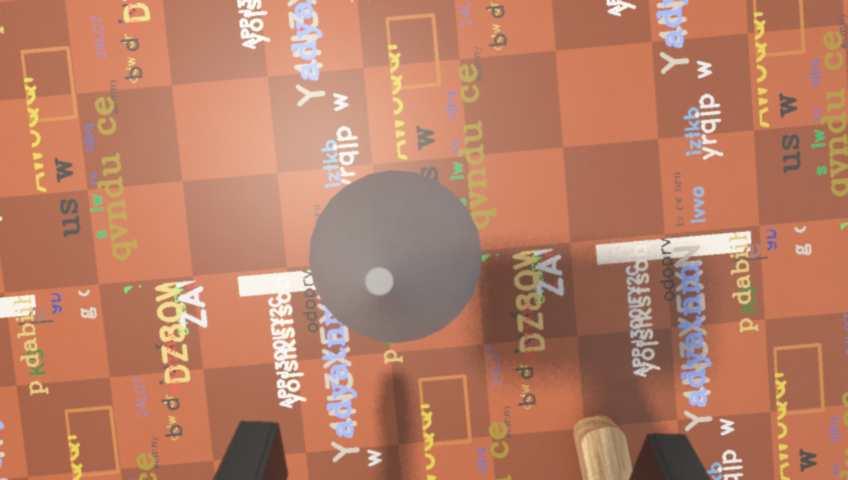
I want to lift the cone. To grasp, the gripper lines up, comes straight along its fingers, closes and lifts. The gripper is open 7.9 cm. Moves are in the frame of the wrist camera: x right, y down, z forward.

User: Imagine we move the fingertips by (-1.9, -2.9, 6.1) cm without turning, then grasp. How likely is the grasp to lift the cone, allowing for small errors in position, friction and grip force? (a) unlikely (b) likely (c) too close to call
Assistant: c

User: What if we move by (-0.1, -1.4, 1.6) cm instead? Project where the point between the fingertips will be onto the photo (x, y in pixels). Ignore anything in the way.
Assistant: (452, 373)

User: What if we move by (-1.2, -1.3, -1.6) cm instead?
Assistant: (404, 423)

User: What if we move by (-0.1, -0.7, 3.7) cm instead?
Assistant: (447, 378)

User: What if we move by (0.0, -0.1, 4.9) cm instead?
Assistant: (449, 388)

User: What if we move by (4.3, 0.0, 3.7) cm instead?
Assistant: (596, 402)

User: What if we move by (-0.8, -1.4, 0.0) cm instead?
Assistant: (424, 393)

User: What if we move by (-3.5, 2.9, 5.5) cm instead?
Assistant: (342, 475)
